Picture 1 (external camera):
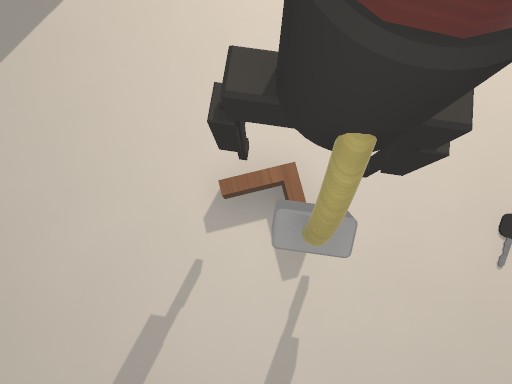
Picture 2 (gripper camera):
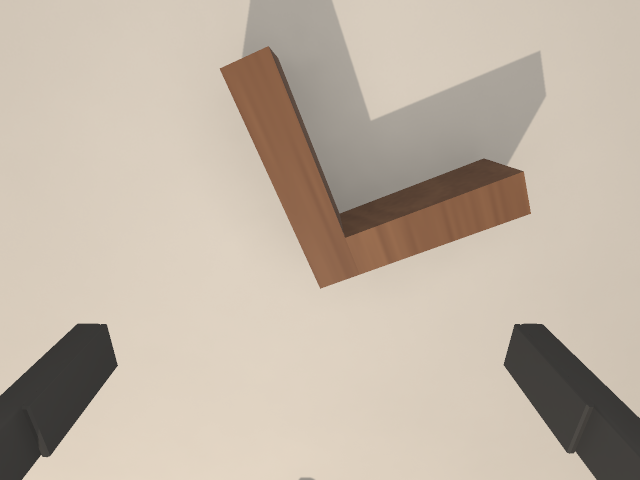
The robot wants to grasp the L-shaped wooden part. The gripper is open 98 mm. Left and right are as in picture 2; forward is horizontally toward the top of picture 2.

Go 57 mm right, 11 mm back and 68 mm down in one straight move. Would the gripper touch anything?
Yes.
